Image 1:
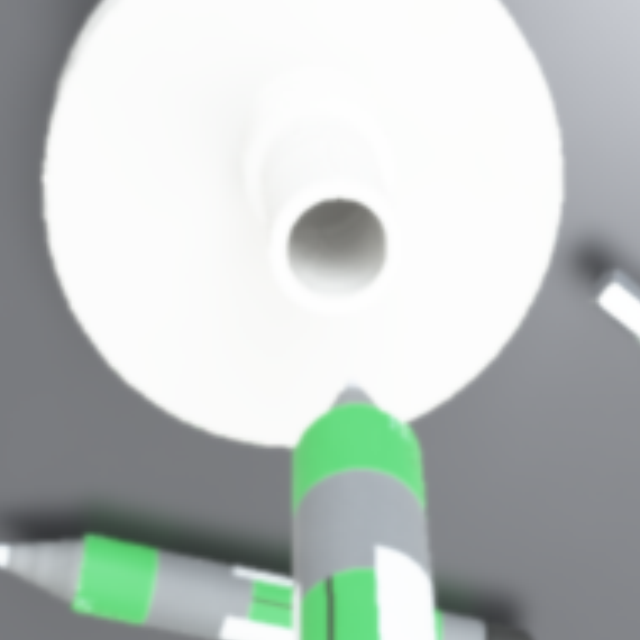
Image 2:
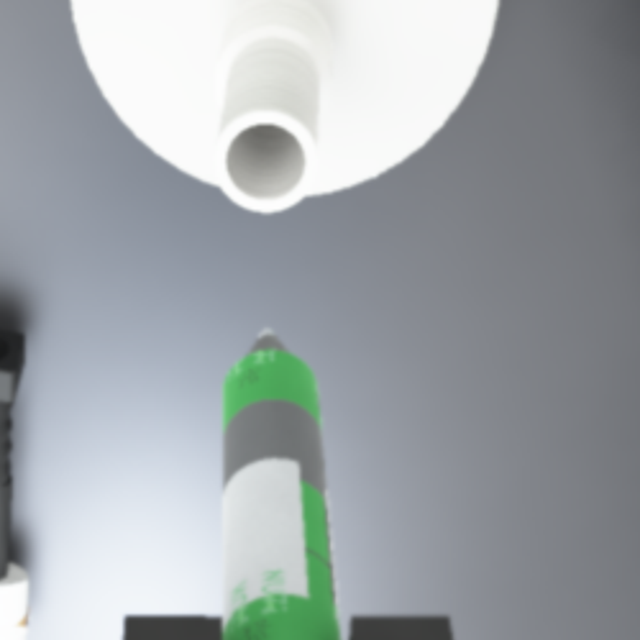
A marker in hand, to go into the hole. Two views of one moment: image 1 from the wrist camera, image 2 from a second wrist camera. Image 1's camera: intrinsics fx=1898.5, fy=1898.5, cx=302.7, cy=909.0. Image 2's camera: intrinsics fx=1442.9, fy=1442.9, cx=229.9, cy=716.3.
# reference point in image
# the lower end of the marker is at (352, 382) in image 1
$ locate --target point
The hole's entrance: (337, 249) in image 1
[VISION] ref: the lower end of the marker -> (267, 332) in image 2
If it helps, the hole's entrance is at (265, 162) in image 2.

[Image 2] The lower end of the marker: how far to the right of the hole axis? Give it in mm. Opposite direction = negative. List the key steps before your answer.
Leading end at (267, 332), hole at (265, 162)
Gap along the axis ≈ 48.9 mm
Pushed straight in, it lands at (279, 176)
Its miss has a component of 15.3 px to the right
Scale that way ≈ 5.76 px/mm
Offset = 15.3 / 5.76 = 2.7 mm
Answer: 2.7
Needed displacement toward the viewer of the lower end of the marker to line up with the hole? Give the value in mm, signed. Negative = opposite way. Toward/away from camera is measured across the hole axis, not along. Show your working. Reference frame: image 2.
Image 2: leading end at (267, 332), hole at (265, 162)
Image 1: leading end at (352, 382), hole at (337, 249)
Let g be the gap along the axis, d the offset away from image 2's camera, and s the offset to the right in image 2
s ≈ 2.6 mm
In image 2 it looks 23.8 mm out along the axis: 0.45 g + 0.89 d - 0.01 s = 23.8
In image 1 it looks 14.3 mm out along the axis: 0.35 g - 0.89 d - 0.28 s = 14.3
Solving: g = 48.6 mm, d = 2.2 mm
Answer: 2.2
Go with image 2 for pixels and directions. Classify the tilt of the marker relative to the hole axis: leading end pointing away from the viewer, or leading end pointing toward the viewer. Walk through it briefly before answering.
If it were straight, the marker would be seen about 33° from end-on
It's seen about 28° from end-on
Its tail end leans 33 - 28 = 5° toward the viewer, so its leading end points away from the viewer
Answer: away
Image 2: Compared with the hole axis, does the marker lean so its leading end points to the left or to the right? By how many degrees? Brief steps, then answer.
Leading end at (267, 332)
50 mm back along its center line: (276, 527)
If it were straight, that would be at (249, 549)
The difference has a component of 24.3 px to the right
At about 7.88 px/mm, that's 24.3 / 7.88 = 3.1 mm
Its tail end leans asin(3.1 / 50) = 4° that way, so its leading end points to the left
Answer: left, 4°
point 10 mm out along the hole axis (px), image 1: (343, 277)
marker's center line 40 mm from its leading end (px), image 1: (361, 578)
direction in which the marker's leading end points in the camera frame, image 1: [0.00, -0.68, 0.73]
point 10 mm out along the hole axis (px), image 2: (262, 191)
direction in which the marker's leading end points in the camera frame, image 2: [0.00, -0.68, 0.73]
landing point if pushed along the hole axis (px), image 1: (318, 232)
